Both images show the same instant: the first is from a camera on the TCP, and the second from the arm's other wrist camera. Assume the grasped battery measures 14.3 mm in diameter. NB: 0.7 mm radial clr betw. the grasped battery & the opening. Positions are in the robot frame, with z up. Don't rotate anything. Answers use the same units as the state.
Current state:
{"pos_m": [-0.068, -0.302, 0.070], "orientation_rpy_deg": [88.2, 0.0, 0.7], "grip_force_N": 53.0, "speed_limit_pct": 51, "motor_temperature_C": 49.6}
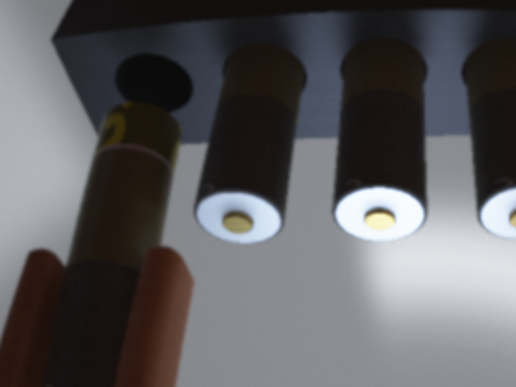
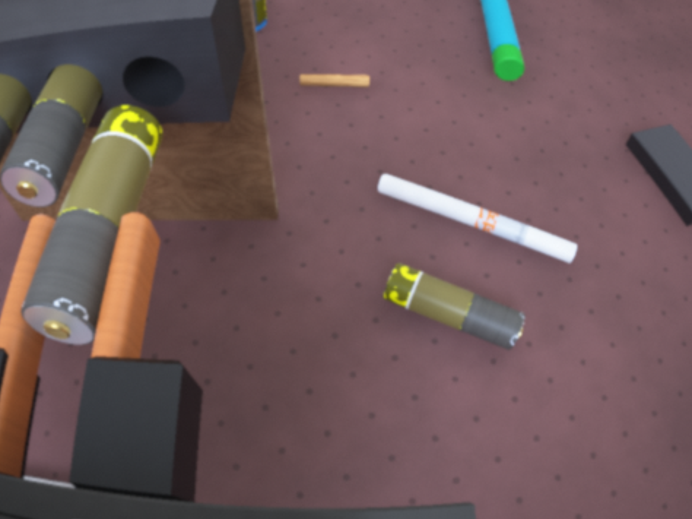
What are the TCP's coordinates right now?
[-0.068, -0.302, 0.070]
